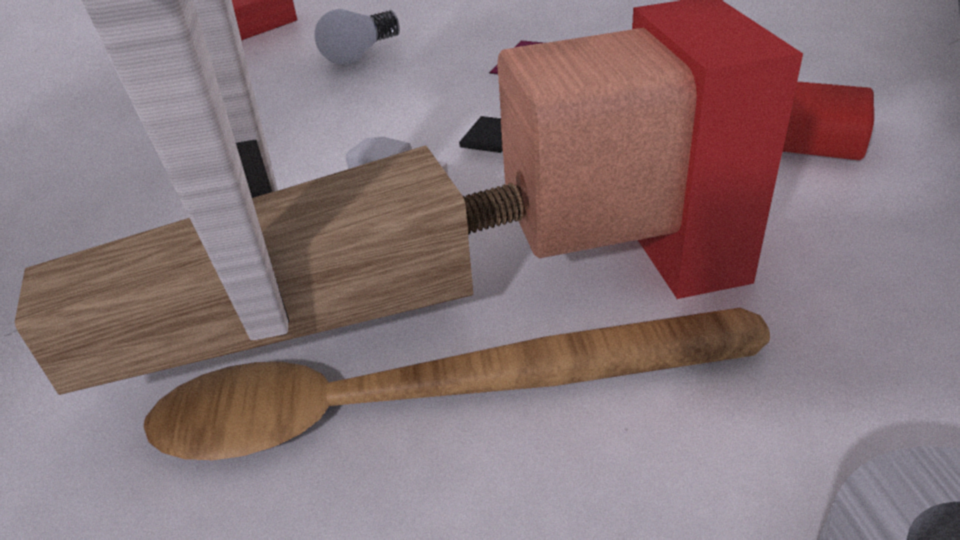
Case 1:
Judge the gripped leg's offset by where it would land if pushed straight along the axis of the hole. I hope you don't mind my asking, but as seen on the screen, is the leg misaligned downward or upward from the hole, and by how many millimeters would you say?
Downward, 1.1 mm

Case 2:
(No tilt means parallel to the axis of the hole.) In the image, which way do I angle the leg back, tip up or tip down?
Tip down

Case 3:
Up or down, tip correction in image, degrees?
Down 5°

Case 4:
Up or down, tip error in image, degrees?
Up 5°

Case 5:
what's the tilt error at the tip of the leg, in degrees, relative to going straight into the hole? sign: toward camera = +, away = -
-8°

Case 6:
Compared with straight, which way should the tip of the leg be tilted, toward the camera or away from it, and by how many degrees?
Toward the camera, 8°

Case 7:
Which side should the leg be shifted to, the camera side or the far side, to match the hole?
The camera side, 4.9 mm.
